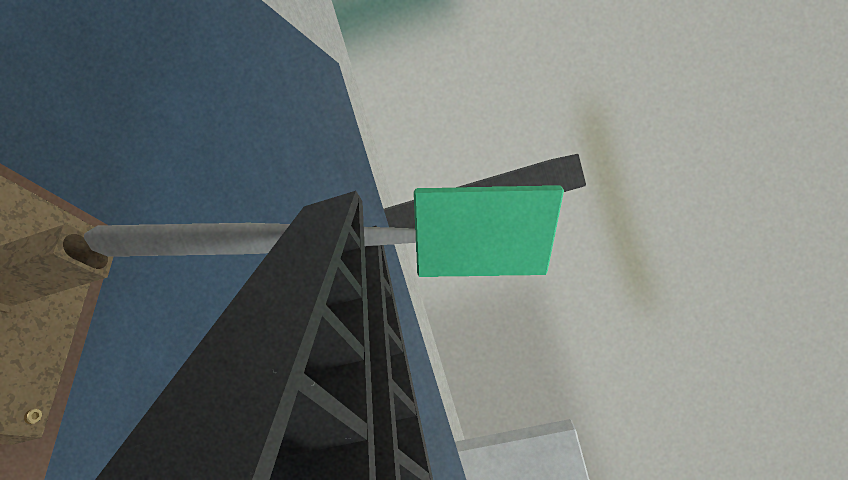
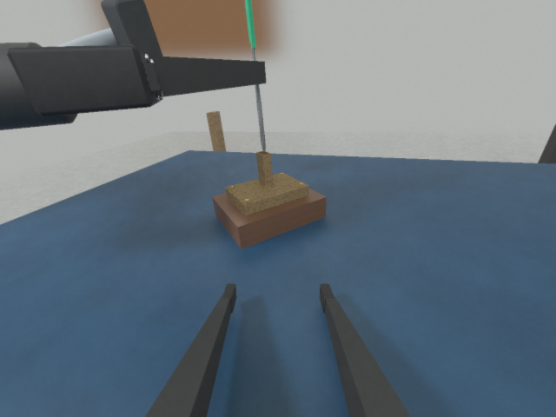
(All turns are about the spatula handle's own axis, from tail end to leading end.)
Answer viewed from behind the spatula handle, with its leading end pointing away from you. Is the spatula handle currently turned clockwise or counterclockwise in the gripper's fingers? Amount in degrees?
Clockwise, 12°
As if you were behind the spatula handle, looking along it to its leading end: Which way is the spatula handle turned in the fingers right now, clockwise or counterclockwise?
Clockwise
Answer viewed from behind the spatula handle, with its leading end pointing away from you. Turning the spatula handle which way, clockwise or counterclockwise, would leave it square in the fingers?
Counterclockwise
